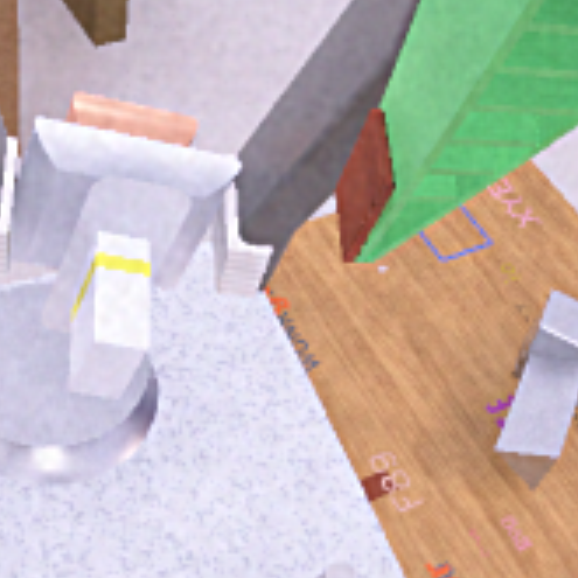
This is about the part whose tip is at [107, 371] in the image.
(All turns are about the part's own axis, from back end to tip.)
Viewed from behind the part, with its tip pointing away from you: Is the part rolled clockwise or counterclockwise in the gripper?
counterclockwise
